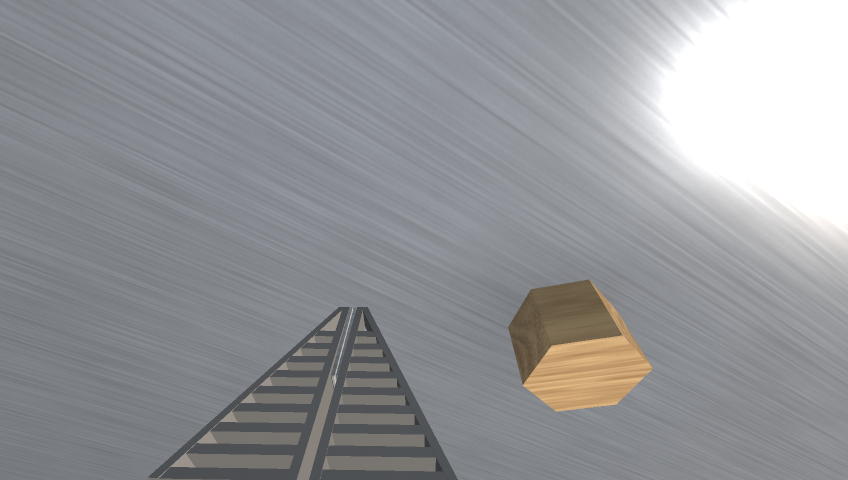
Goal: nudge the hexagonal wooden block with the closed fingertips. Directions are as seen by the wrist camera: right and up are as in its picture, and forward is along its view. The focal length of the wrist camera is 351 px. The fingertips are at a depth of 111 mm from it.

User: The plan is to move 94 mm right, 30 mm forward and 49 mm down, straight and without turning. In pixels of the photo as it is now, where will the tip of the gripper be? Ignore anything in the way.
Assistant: [604, 420]

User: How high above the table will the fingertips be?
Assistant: 22 mm

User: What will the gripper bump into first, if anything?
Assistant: The hexagonal wooden block
